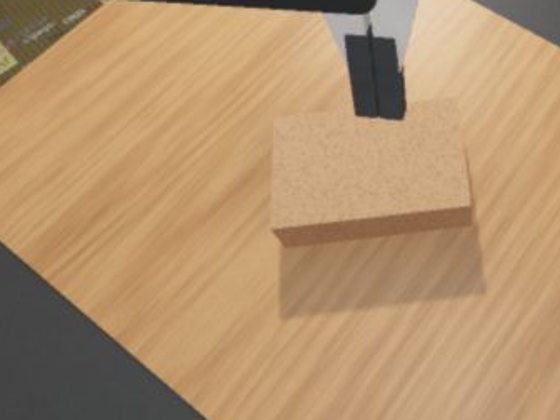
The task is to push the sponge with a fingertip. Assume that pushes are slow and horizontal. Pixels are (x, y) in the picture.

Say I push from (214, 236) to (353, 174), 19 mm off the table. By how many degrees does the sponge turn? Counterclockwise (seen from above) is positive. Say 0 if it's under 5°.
0
